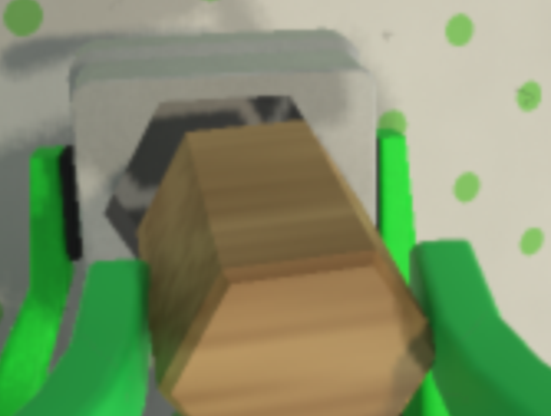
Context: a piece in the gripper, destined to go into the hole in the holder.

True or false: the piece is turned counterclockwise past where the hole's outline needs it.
True

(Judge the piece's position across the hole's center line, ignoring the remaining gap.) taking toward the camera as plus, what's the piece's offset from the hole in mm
-1.0 mm

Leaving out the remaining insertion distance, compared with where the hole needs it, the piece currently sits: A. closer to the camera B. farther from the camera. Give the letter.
B

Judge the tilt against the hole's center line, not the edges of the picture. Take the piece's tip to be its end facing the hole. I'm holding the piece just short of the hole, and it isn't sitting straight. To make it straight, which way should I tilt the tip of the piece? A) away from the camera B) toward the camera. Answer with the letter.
A

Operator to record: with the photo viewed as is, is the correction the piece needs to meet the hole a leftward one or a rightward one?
Leftward

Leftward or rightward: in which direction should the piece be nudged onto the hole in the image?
Leftward
